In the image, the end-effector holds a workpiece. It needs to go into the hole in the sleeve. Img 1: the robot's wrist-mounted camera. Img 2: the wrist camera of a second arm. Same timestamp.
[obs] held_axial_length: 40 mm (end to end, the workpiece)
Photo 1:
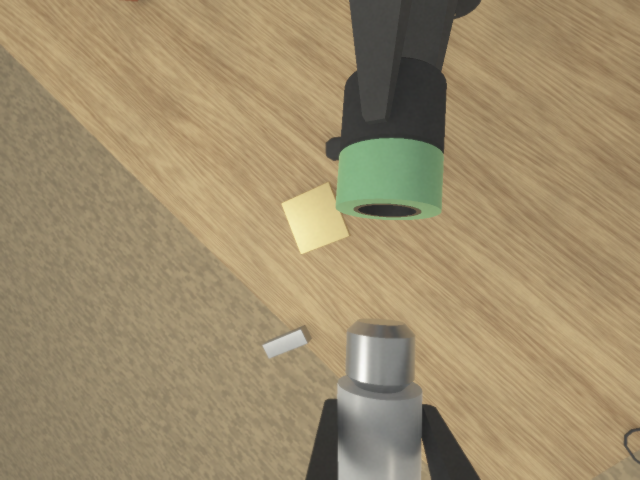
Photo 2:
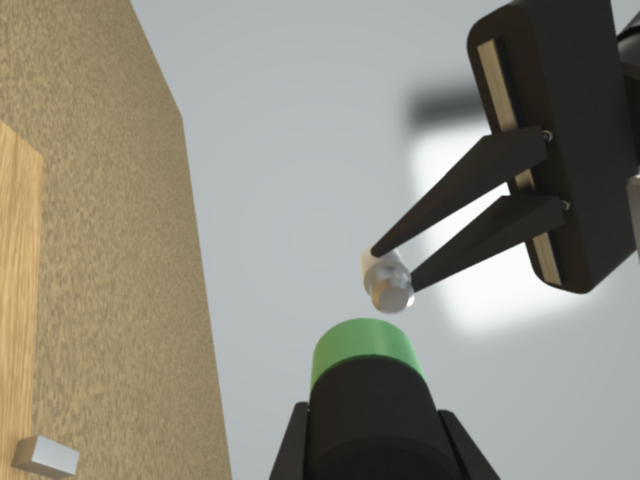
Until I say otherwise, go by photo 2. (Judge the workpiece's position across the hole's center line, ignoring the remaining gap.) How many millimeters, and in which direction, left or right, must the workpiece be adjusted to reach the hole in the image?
13.8 mm, left
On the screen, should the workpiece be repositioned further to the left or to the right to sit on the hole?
It should be repositioned further to the left.
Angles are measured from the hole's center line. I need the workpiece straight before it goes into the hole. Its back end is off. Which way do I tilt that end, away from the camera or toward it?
Away from the camera.
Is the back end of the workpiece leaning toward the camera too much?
Yes
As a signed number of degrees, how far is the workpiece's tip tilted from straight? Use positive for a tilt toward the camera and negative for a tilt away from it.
-2°
